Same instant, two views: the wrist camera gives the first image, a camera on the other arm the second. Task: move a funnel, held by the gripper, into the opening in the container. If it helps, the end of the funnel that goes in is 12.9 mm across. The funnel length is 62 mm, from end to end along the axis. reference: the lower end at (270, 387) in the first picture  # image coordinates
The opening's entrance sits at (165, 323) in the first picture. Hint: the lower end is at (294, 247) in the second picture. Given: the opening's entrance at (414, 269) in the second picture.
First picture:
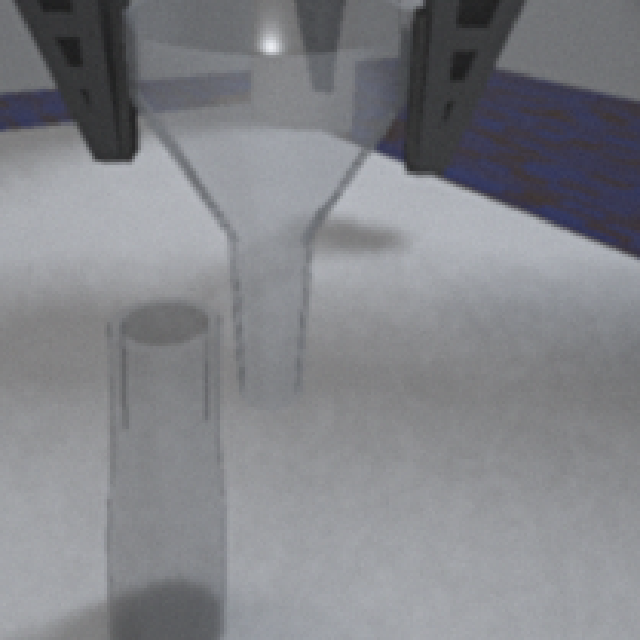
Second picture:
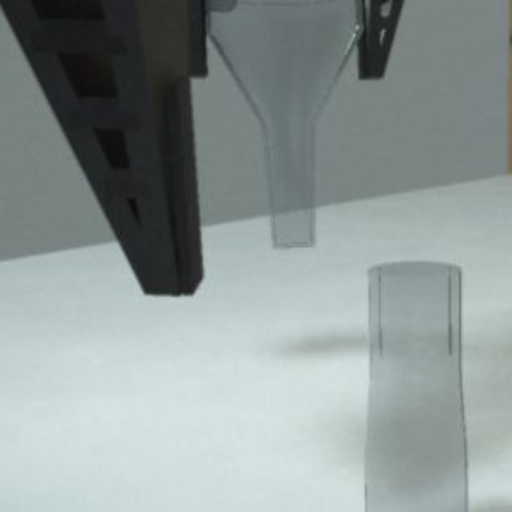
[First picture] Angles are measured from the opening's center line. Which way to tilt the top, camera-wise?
Away from the camera.
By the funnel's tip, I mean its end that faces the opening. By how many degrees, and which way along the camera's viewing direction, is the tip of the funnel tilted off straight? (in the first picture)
8° away from the camera
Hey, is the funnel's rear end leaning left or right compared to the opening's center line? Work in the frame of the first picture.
left
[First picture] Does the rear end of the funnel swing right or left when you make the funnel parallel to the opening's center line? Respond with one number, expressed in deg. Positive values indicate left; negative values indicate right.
-2
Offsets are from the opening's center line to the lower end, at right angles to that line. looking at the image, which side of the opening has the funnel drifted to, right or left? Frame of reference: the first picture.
right
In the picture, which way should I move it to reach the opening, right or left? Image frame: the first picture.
left
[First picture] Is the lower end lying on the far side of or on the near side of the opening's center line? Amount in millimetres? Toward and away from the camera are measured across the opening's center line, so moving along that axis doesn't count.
near side, 26.8 mm
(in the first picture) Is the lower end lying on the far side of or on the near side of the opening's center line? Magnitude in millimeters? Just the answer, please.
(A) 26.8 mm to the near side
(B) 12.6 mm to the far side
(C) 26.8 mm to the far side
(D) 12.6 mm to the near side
A
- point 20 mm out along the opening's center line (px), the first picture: (164, 225)
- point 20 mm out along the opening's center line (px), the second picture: (414, 181)
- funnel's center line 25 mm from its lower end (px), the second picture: (289, 143)
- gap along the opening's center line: 2.9 mm
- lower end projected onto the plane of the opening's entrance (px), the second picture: (294, 258)
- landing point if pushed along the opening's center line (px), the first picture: (270, 403)
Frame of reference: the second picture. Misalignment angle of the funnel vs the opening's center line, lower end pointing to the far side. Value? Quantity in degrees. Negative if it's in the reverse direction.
-8
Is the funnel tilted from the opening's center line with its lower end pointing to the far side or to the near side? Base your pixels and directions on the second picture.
near side
